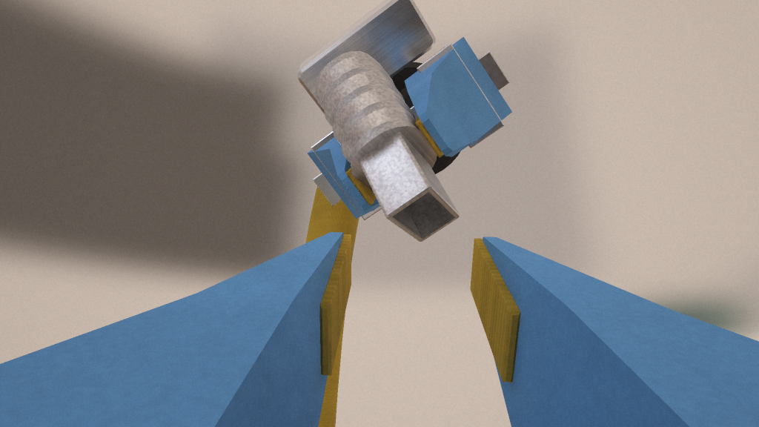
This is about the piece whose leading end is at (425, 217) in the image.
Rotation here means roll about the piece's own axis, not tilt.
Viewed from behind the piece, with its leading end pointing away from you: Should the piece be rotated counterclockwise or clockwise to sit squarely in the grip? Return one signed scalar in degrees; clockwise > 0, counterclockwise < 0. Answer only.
-1
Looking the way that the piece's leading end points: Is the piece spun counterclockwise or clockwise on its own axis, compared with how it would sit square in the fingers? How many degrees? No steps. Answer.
1 deg clockwise
